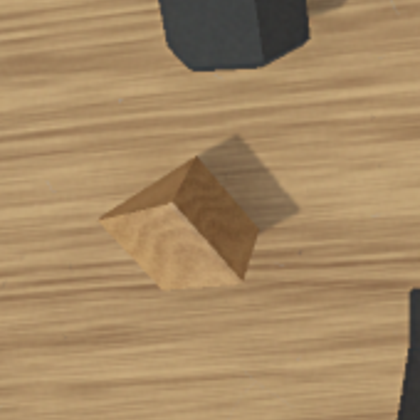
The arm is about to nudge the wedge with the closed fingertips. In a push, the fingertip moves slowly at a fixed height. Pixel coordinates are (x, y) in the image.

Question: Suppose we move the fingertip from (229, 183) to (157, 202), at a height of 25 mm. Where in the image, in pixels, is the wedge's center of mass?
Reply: (185, 231)

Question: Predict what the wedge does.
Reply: It slides, and turns counterclockwise by about 35° (seen from above).
